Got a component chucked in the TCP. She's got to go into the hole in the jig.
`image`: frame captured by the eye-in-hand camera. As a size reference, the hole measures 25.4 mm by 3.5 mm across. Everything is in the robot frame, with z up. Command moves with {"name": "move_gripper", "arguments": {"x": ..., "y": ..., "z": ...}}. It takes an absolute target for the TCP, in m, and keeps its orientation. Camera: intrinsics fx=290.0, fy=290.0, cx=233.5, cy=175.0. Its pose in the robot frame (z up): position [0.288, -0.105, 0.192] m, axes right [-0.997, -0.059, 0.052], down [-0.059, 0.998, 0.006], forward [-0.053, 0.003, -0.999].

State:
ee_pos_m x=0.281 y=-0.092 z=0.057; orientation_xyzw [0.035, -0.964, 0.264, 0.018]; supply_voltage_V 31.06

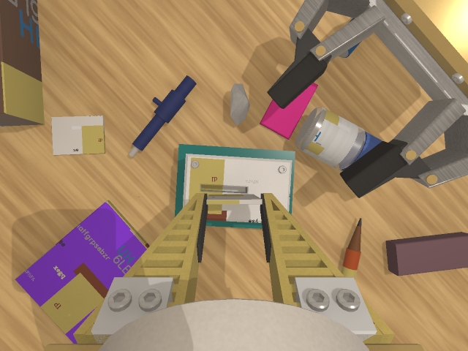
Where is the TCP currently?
x=0.281 y=-0.092 z=0.057
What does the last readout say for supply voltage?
31.06 V
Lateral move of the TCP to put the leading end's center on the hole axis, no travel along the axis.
{"name": "move_gripper", "arguments": {"x": 0.285, "y": -0.096, "z": 0.057}}
